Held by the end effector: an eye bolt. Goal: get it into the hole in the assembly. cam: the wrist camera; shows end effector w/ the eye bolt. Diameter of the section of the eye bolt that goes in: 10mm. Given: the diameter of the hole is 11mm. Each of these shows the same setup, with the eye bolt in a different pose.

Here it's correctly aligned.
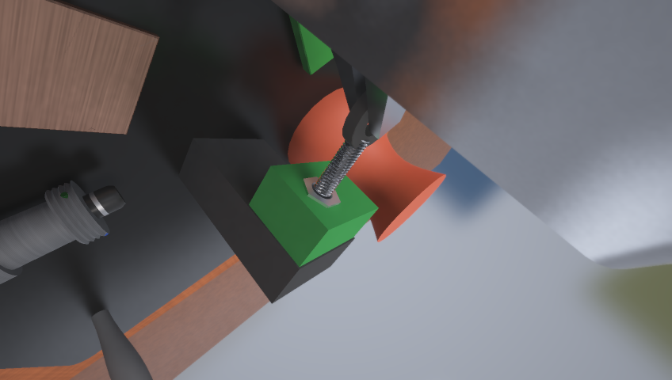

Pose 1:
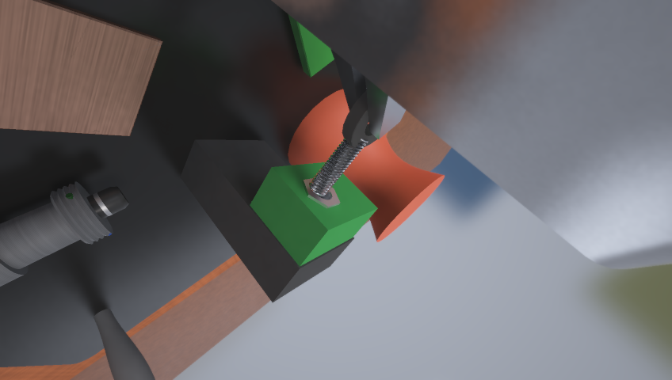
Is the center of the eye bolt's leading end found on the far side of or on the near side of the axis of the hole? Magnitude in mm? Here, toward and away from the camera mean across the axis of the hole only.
5 mm to the near side

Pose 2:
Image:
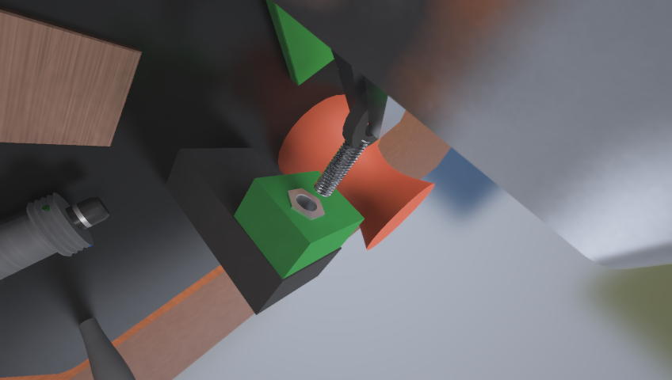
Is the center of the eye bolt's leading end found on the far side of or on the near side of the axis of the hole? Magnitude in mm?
3 mm to the far side

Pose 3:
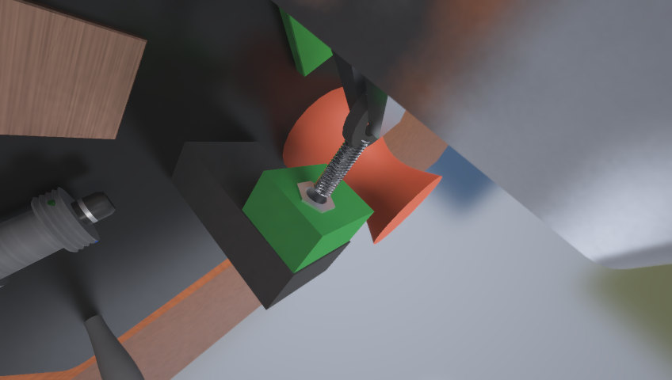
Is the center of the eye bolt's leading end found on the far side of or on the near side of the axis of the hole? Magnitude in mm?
3 mm to the far side
